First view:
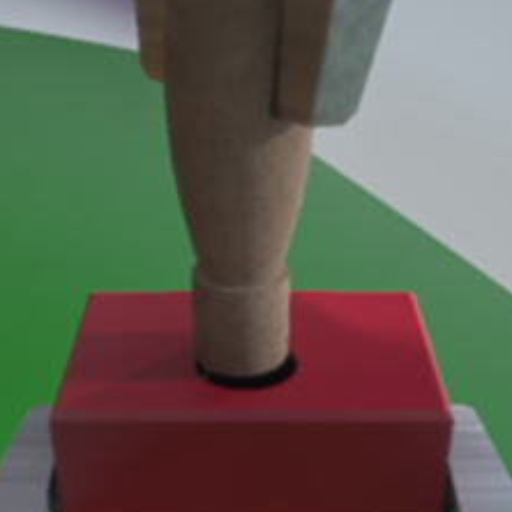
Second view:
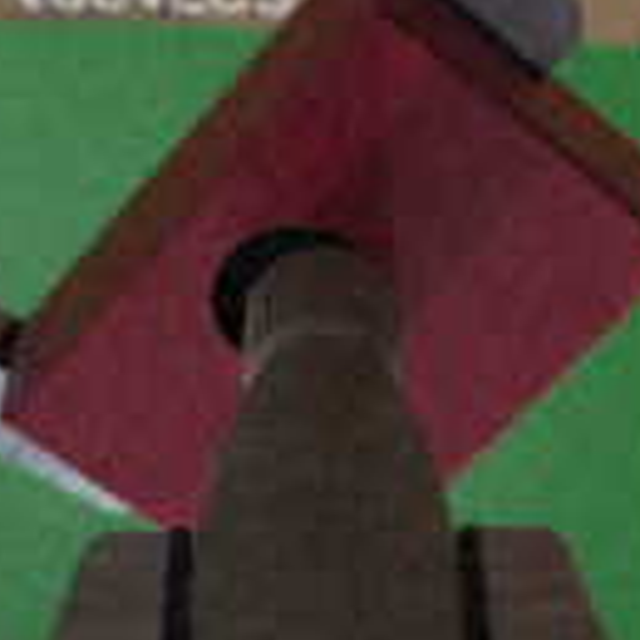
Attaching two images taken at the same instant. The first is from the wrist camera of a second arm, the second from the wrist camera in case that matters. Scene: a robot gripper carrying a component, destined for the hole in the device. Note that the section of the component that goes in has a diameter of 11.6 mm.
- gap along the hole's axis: 0 mm
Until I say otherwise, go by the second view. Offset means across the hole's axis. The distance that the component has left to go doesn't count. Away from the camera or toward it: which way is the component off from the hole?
away
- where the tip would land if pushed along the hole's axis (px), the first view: (240, 354)
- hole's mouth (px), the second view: (294, 300)
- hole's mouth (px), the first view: (246, 363)
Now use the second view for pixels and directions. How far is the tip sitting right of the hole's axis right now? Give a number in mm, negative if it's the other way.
2
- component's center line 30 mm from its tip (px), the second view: (324, 543)
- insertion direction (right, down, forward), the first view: [0.00, 0.83, 0.55]
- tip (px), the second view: (322, 310)
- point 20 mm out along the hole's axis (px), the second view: (292, 442)
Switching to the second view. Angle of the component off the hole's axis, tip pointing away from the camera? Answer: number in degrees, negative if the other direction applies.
-0.6
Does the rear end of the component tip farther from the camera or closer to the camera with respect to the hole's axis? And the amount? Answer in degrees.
farther, 0.6 degrees
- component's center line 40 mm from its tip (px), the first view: (241, 27)
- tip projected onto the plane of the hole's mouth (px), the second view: (322, 309)
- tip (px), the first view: (240, 352)
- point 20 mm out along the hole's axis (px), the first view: (245, 209)
